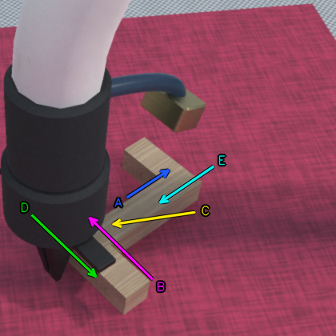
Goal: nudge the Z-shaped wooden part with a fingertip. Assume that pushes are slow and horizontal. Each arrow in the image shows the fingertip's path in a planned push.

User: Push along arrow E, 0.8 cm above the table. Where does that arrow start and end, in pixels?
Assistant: From (212, 166) to (160, 202)

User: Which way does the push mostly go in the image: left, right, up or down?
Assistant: left

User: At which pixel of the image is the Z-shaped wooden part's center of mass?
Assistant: (134, 219)

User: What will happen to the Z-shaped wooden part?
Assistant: It slides along with almost no turn.
